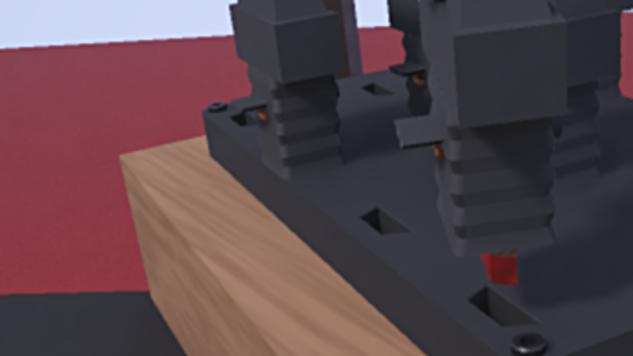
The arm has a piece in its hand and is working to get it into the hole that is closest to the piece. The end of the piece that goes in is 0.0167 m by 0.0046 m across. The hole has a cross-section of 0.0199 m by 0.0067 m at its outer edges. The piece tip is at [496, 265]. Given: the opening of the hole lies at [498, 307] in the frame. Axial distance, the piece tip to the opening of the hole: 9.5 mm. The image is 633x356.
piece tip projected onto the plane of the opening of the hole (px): [498, 307]
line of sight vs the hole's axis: 61°
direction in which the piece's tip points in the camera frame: [0.07, 0.85, 0.52]

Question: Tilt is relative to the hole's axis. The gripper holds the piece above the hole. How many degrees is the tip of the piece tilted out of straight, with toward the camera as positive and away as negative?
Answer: -7°

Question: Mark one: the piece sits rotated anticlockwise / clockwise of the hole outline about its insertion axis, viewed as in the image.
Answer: clockwise

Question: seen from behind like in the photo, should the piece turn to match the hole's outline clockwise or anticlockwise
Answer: anticlockwise

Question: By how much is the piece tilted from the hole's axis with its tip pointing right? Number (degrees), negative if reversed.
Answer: -1
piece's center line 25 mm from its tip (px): [491, 152]
